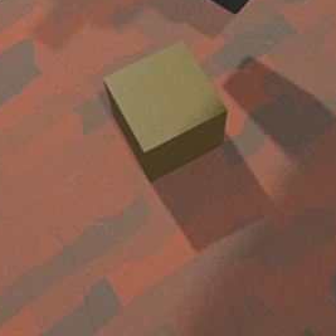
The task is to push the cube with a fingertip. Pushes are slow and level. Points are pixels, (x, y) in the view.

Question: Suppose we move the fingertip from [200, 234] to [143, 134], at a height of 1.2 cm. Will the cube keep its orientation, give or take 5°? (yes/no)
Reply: no
